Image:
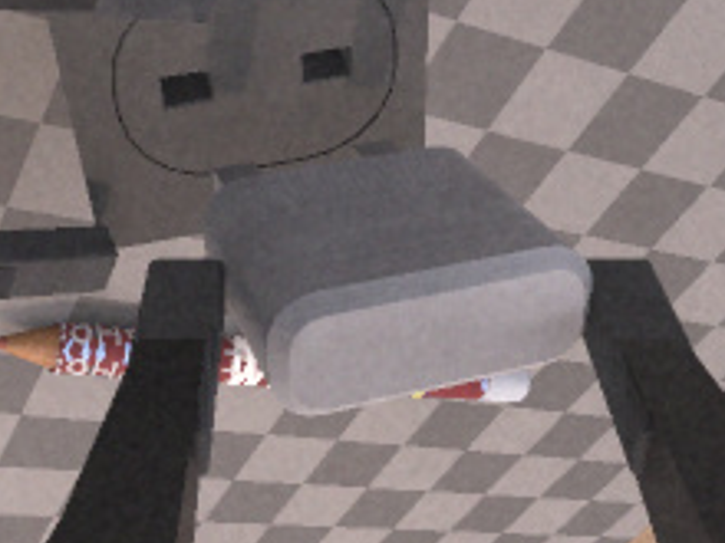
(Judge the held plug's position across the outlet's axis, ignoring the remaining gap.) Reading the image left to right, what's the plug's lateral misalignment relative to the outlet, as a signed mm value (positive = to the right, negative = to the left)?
+1.9 mm
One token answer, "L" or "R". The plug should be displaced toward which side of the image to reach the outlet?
L
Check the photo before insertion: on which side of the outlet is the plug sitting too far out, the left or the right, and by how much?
The right, 1.9 mm
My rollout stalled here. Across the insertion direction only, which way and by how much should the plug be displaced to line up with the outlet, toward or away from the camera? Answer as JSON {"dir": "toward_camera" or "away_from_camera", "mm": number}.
{"dir": "toward_camera", "mm": 11.3}
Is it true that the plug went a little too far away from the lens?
Yes
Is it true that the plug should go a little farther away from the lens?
No
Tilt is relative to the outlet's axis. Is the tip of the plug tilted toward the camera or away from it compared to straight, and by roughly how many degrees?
Away from the camera, 14°
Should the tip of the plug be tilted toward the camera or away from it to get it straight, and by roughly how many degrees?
Toward the camera, 14°
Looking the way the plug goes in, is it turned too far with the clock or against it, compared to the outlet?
With it
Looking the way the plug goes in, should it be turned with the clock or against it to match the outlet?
Against it
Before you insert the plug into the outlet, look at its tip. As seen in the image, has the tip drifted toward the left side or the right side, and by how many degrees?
The left side, 8 degrees
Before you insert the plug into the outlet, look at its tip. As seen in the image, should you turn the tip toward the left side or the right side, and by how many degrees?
The right side, 8 degrees
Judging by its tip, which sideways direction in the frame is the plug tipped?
Left
